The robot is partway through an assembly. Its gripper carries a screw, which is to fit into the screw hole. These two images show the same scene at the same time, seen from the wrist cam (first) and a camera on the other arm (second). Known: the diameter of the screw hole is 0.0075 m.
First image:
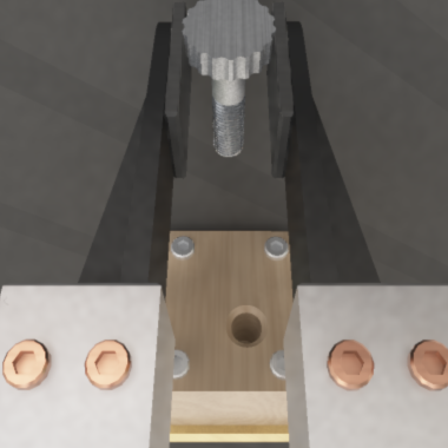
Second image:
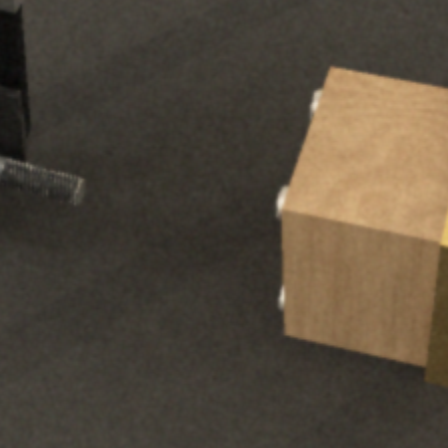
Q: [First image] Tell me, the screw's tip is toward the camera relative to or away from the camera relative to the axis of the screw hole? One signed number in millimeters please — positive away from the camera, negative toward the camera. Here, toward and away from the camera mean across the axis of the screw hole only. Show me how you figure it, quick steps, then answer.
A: The first image: leading end at (228, 145), screw hole at (246, 325)
The second image: leading end at (81, 192), screw hole at (312, 168)
Let g be the gap along the axis, d the offset away from the first image's camera, and s the offset to the right in the first image
s ≈ -5.6 mm
In the first image it looks 33.0 mm out along the axis: 0.36 g + 0.93 d + 0.05 s = 33.0
In the second image it looks 46.4 mm out along the axis: 0.99 g - 0.13 d - 0.09 s = 46.4
Solving: g = 48.6 mm, d = 17.0 mm
=> +17.0
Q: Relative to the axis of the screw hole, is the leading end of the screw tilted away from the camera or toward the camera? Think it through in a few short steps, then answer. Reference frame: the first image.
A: If it were straight, the screw would be seen about 38° from end-on
It's seen about 33° from end-on
Its tail end leans 38 - 33 = 5° toward the camera, so its leading end points away from the camera
=> away
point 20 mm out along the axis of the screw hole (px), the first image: (249, 289)
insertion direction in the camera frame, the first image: [-0.01, 0.68, 0.73]
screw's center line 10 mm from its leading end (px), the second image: (35, 180)
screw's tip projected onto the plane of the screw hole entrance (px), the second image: (306, 240)
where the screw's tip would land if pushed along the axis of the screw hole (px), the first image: (227, 260)
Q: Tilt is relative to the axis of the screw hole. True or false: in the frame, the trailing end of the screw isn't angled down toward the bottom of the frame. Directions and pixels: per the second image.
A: True
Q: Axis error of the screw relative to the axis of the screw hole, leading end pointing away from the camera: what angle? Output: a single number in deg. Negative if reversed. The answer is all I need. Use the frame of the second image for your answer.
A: +4
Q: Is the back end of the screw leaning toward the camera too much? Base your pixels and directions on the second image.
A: Yes
